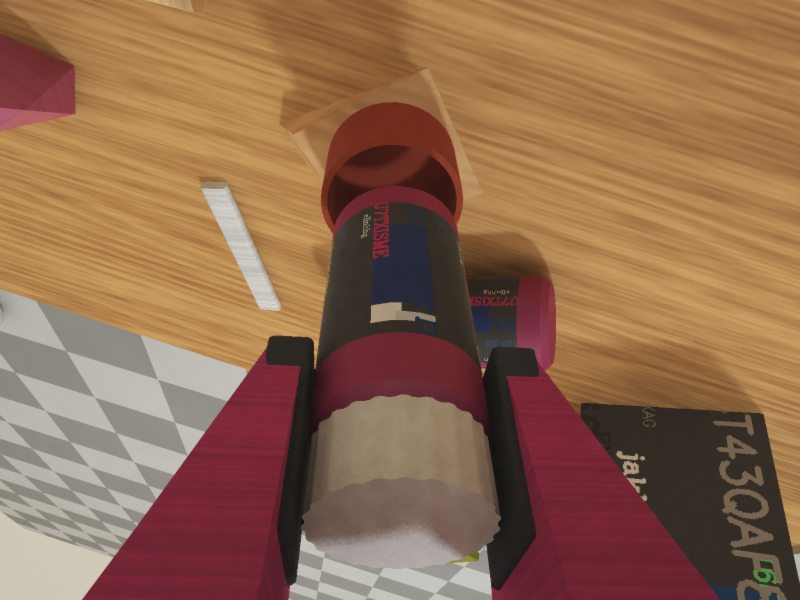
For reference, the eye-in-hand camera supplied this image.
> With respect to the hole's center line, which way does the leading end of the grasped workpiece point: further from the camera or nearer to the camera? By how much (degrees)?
0°
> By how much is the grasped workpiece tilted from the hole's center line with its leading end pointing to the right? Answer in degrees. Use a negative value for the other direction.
0
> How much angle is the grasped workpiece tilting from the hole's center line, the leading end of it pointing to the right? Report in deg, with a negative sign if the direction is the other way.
0
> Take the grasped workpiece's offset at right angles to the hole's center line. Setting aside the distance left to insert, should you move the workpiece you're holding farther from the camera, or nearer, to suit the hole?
Nearer
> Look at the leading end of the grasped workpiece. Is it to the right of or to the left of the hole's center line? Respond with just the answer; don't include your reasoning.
right
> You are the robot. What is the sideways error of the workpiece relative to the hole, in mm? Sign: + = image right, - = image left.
+1 mm
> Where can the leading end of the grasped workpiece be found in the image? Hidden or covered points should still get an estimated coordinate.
[395, 235]
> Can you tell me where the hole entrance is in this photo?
[392, 205]
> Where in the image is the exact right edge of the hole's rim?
[456, 204]
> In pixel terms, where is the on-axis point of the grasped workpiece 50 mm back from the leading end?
[398, 422]
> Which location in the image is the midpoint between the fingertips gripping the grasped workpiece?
[398, 379]
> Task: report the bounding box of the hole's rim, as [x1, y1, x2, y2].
[327, 145, 456, 256]
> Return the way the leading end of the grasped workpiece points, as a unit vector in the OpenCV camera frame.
[-0.01, -0.67, 0.74]
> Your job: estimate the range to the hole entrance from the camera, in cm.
12.8 cm
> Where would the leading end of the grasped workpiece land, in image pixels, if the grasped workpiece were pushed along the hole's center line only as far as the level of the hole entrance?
[395, 213]
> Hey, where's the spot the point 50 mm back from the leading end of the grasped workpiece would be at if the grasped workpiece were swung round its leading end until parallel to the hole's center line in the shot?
[398, 422]
